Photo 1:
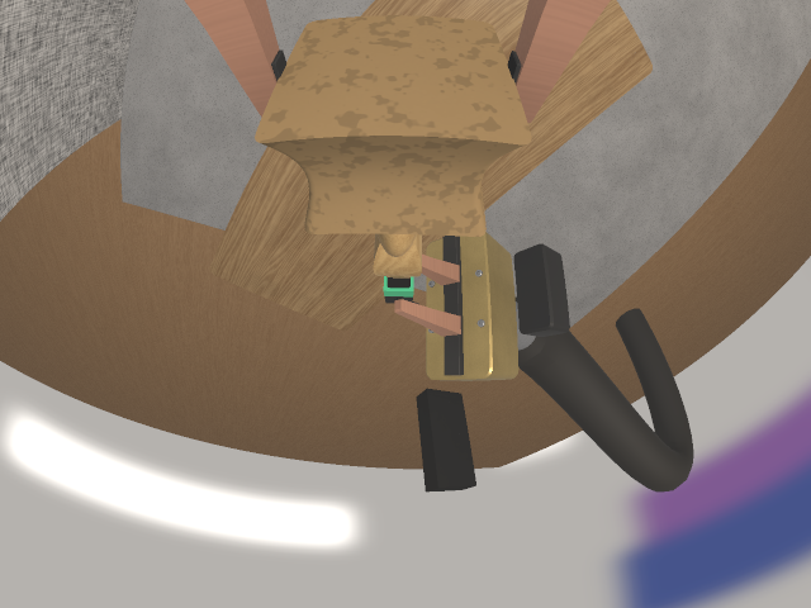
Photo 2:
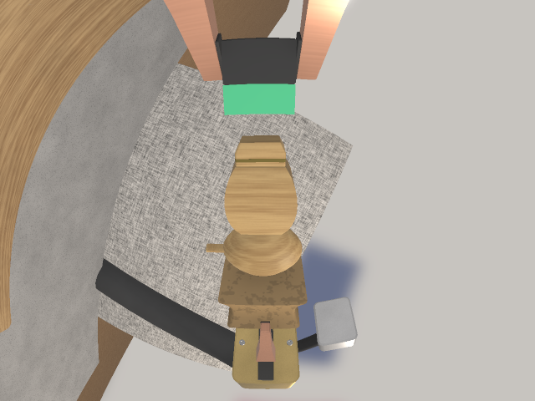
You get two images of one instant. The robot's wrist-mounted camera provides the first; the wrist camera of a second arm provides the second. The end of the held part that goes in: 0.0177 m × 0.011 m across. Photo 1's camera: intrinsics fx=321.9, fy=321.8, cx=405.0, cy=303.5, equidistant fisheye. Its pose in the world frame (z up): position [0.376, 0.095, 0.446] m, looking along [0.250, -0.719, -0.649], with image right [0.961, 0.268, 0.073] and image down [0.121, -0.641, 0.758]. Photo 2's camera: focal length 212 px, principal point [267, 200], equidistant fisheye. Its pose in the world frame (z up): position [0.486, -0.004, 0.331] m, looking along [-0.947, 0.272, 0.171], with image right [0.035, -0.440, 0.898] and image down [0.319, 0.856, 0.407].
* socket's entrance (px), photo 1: [399, 270]
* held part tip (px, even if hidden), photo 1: [399, 262]
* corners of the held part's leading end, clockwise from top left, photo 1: [390, 249], [408, 249], [407, 276], [389, 276]
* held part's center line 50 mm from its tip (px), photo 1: [397, 206]
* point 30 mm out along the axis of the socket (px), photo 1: [398, 245]
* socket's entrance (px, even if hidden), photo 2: [260, 110]
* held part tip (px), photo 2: [260, 138]
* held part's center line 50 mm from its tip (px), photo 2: [262, 241]
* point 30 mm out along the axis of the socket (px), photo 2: [261, 186]
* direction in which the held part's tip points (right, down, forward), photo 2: [0.00, -0.83, -0.56]
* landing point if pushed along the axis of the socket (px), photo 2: [260, 110]
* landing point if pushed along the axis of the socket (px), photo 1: [399, 270]
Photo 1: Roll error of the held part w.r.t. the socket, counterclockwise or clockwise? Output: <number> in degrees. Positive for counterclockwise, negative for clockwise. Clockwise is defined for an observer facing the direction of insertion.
0
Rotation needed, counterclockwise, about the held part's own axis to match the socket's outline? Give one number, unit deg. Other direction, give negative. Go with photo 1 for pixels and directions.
0
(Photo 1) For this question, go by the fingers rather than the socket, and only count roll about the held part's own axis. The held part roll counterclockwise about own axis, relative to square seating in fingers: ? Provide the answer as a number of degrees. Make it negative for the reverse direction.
0
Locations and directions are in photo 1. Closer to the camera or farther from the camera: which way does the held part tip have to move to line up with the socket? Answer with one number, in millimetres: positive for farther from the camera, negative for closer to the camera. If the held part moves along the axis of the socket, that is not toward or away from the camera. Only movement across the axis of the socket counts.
0.0
